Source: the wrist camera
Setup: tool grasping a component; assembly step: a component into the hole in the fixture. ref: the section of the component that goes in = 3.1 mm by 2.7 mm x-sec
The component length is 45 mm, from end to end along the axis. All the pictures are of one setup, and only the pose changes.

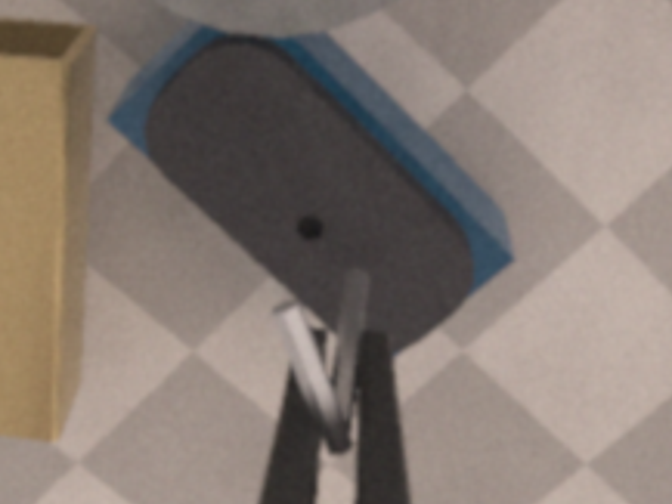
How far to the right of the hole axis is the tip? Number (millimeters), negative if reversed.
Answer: 6.5

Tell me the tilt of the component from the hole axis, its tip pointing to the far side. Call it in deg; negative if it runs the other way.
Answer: 3

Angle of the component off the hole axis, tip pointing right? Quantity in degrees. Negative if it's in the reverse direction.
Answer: 2
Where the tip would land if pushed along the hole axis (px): (357,267)

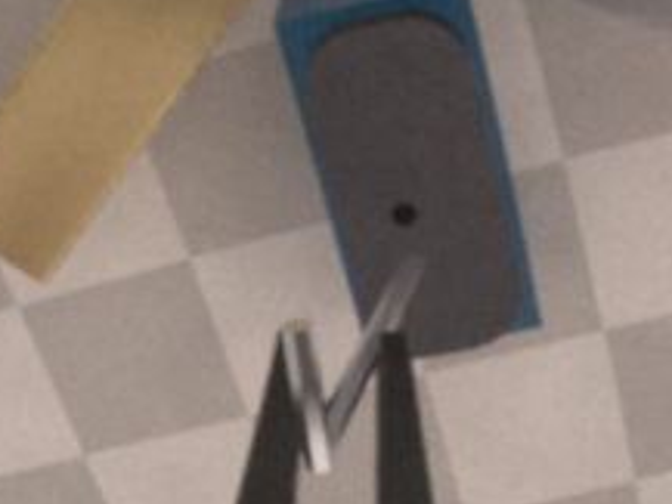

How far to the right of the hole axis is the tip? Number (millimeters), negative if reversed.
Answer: 0.8

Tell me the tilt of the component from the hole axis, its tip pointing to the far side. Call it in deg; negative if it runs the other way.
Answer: -2

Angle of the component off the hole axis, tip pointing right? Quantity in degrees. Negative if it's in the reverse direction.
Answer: 15
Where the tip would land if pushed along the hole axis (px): (411,235)

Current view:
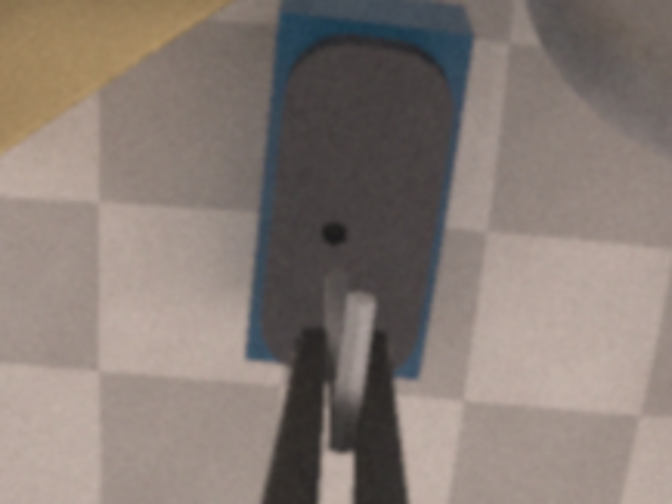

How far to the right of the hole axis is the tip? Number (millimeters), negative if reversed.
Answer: 0.6

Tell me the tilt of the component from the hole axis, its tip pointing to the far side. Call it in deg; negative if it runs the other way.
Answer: 3

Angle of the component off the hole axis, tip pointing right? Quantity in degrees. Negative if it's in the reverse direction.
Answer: -2
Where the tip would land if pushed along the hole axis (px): (338,253)

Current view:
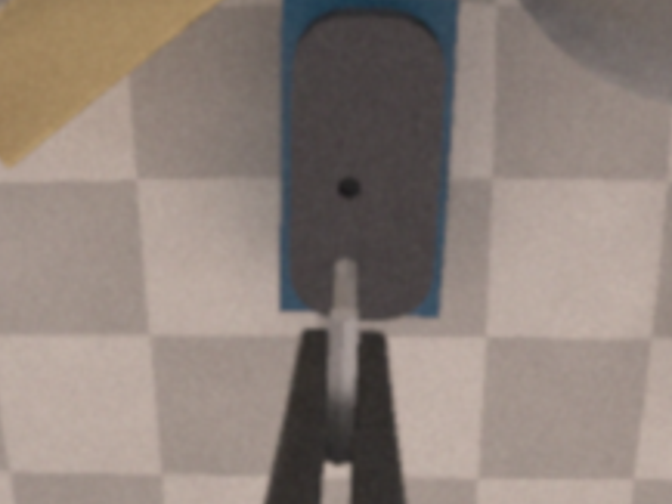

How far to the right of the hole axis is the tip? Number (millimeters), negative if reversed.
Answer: 0.0

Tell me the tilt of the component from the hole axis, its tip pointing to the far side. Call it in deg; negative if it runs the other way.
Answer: 0

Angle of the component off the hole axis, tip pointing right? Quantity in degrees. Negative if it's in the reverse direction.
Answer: 0
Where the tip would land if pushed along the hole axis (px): (349,187)

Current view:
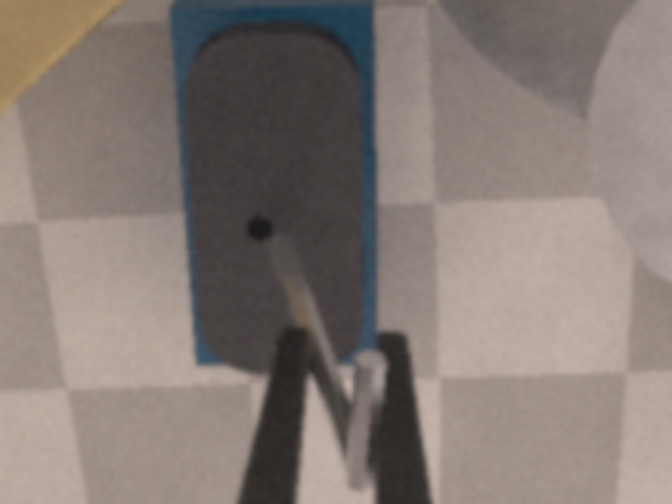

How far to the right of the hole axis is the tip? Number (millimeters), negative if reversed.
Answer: 2.8

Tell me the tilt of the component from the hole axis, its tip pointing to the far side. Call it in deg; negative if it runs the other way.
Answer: -7

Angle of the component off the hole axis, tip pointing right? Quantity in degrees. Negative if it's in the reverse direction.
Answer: -16
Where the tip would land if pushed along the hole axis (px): (280,233)

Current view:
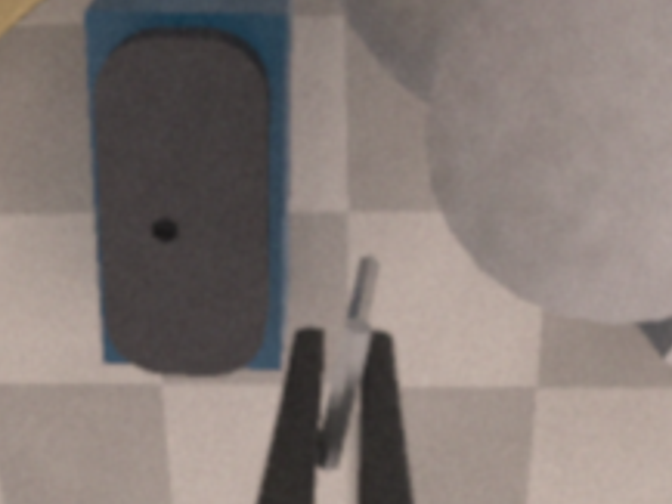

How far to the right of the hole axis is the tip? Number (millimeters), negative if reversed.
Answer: 27.0

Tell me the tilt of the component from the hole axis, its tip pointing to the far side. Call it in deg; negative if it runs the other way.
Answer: -2

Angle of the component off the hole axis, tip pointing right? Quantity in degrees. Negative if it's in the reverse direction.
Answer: 5
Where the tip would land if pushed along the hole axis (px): (369,255)
